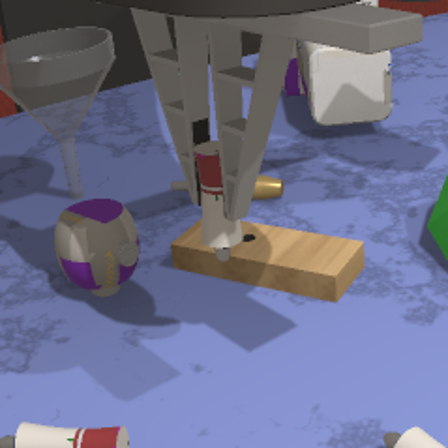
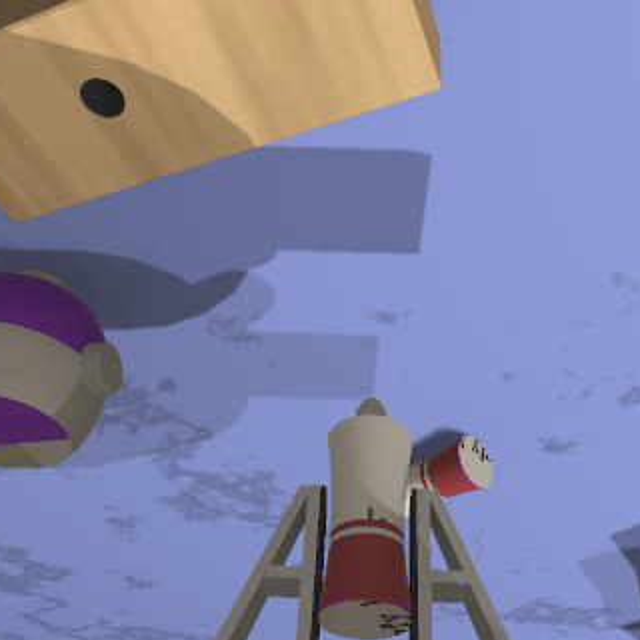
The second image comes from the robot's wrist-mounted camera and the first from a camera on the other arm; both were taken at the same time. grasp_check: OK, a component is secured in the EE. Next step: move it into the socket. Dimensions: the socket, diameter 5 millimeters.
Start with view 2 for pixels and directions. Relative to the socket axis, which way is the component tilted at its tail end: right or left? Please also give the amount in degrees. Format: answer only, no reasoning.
1° left
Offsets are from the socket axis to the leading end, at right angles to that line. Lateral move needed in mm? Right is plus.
-39.7 mm
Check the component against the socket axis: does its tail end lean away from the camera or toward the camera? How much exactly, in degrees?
3° toward
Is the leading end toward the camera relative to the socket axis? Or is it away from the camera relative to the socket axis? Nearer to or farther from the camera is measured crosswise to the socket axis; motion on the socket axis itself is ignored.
Away
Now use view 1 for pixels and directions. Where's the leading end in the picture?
(223, 259)
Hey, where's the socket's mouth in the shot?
(248, 237)
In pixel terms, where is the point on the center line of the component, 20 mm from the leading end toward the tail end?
(219, 195)
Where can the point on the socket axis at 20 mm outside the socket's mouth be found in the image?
(242, 185)
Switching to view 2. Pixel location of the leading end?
(371, 403)
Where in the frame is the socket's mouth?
(102, 98)
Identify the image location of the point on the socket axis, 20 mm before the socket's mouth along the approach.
(68, 215)
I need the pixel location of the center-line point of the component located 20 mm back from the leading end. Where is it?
(367, 523)
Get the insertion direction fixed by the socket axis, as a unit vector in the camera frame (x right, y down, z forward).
[0.03, -0.87, 0.50]
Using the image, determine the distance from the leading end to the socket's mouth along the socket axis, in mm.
19.2
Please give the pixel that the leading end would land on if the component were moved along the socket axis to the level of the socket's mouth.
(374, 302)
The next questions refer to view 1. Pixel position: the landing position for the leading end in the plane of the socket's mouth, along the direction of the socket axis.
(230, 315)
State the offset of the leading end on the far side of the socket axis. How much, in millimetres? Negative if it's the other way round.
-47.5
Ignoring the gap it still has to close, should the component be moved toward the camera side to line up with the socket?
No
